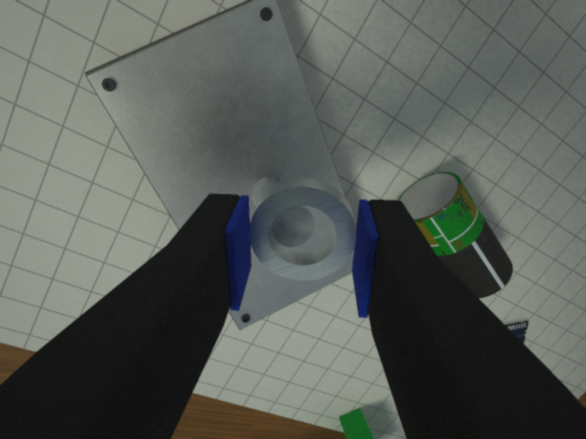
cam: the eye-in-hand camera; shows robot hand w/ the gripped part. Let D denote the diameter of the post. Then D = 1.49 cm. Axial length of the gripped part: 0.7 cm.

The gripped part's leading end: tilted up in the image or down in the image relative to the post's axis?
Up
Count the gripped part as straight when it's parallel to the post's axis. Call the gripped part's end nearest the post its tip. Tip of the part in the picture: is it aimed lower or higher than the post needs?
higher
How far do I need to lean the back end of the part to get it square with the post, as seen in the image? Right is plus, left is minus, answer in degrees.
19°
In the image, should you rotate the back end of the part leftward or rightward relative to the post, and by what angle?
Rightward, 19°
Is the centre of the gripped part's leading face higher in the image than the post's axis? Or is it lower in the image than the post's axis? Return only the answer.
Higher
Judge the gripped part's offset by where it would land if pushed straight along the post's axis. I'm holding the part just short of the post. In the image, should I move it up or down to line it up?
down
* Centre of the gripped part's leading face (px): (303, 225)
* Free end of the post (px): (293, 226)
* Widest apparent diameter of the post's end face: 45 px
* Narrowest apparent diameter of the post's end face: 40 px
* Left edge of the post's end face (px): (271, 228)
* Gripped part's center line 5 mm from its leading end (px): (302, 232)
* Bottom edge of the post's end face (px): (293, 247)
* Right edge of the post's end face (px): (314, 224)
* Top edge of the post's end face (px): (293, 205)
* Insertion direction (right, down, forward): [-0.25, -0.36, 0.90]
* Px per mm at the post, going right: 2.9
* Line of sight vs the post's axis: 27°
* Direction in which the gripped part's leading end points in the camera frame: [0.08, -0.46, 0.89]
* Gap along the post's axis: 8.4 mm
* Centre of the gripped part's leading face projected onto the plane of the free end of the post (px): (295, 215)
